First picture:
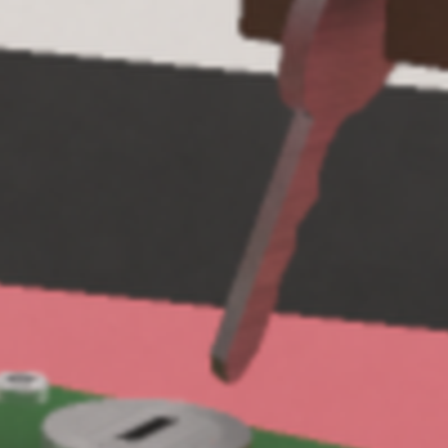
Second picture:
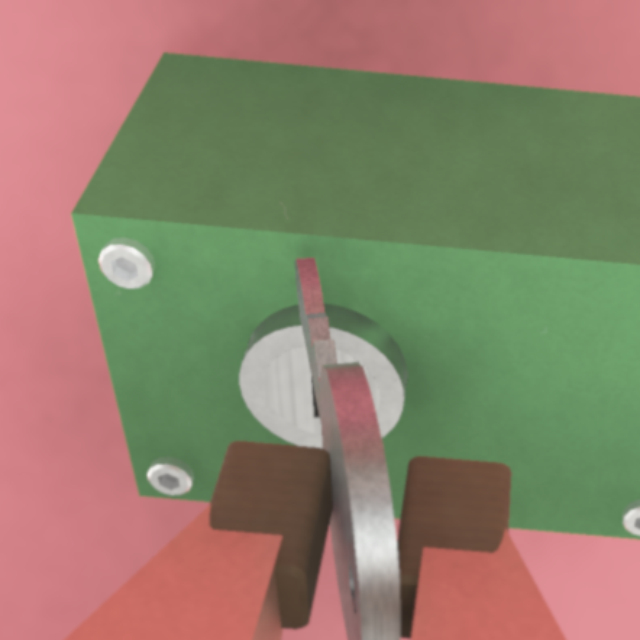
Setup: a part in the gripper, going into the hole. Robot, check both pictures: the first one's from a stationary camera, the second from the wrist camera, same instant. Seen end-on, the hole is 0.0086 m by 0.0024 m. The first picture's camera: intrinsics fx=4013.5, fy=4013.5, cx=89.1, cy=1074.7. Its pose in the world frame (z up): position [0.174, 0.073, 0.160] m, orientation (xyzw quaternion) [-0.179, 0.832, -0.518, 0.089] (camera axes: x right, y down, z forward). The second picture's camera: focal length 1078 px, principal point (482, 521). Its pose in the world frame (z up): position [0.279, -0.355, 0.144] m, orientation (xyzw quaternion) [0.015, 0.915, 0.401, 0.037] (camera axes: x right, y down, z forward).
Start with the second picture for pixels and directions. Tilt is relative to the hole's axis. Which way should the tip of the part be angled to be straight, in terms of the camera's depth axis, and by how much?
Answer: Toward the camera, 8°
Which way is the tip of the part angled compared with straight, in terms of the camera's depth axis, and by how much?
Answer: Away from the camera, 8°
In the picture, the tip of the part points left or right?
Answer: left
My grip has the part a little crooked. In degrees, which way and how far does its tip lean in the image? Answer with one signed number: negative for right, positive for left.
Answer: 14°
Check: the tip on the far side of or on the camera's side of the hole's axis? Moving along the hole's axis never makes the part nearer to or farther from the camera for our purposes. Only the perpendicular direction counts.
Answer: camera's side
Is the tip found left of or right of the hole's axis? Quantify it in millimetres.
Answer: 5 mm left
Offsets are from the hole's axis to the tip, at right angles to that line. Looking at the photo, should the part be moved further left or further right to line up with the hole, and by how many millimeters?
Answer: Further right, 5 mm
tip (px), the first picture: (225, 378)
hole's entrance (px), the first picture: (147, 429)
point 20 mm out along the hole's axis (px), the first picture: (157, 221)
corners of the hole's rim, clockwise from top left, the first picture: (114, 438), (159, 416), (180, 420), (136, 442)
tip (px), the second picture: (304, 271)
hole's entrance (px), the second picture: (321, 391)
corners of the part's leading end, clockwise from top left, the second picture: (294, 261), (312, 260), (313, 280), (295, 281)
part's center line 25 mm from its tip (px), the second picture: (333, 409)
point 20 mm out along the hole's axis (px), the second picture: (293, 512)
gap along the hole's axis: 1 mm
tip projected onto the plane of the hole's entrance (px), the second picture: (304, 268)
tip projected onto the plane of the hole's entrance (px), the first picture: (225, 383)
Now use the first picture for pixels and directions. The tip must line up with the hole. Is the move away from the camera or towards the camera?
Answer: towards
